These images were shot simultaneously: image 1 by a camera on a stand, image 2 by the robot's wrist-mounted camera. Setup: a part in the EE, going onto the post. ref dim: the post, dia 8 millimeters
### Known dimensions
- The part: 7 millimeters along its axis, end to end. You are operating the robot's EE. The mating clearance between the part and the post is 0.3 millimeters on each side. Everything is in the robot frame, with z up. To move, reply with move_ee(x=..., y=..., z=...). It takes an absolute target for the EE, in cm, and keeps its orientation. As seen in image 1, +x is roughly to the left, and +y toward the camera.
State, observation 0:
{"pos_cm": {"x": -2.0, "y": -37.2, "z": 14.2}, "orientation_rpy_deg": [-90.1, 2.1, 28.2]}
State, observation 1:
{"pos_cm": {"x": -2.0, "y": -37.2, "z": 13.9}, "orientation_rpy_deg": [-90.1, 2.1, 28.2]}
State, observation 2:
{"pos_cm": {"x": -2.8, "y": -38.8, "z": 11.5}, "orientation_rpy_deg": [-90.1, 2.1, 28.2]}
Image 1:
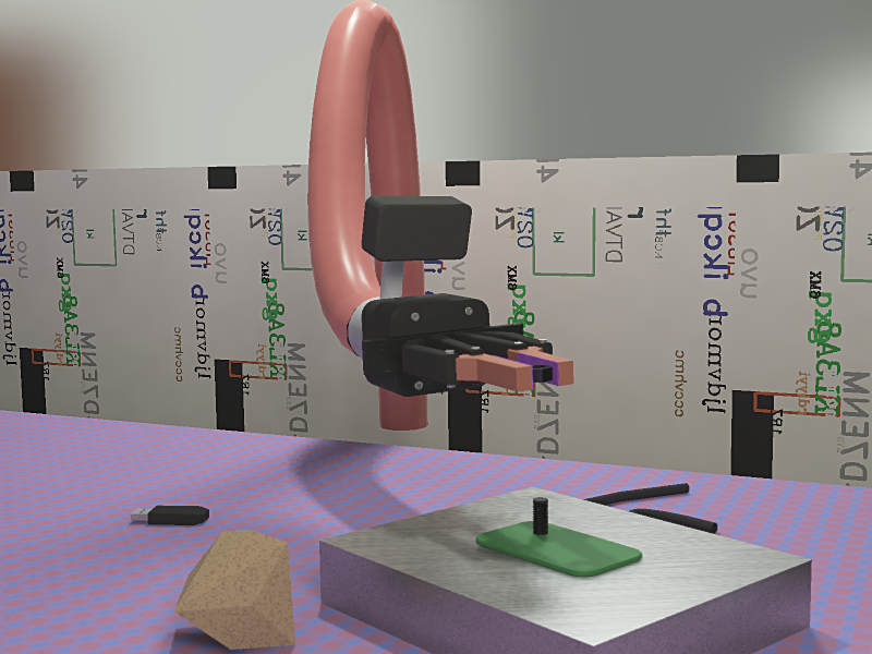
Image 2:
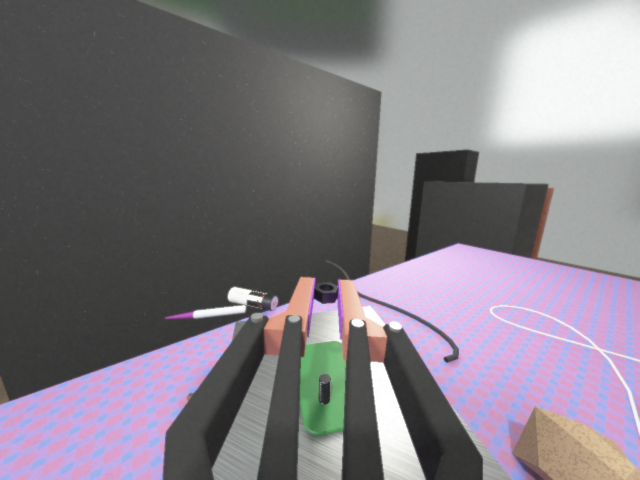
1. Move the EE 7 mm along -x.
move_ee(x=-3.5, y=-38.8, z=11.5)
